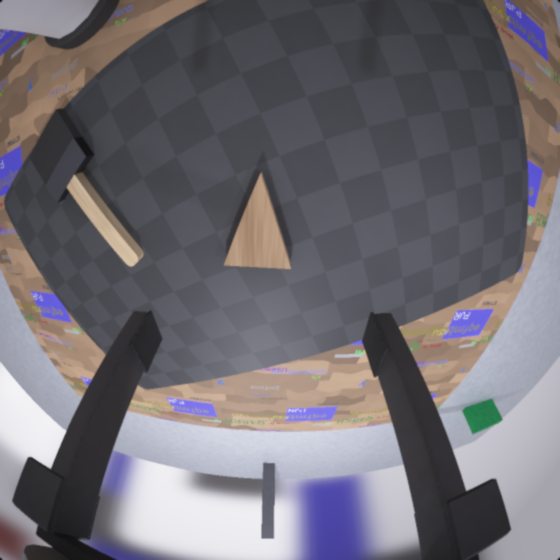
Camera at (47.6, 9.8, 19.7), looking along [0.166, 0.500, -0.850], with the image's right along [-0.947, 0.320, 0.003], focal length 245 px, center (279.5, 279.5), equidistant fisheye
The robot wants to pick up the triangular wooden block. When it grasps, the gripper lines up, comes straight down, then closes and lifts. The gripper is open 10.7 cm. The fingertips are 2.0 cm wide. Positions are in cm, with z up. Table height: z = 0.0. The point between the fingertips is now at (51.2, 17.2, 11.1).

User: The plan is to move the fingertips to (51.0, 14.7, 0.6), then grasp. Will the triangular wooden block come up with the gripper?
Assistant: Yes.
